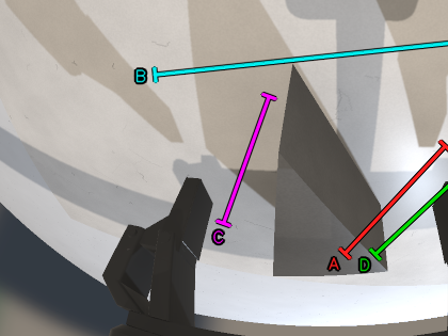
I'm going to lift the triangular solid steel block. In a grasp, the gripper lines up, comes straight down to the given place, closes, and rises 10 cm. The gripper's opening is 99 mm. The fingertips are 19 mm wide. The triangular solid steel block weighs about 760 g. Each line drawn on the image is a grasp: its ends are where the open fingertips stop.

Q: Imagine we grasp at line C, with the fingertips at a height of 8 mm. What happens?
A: A finger hits the triangular solid steel block on the way in.
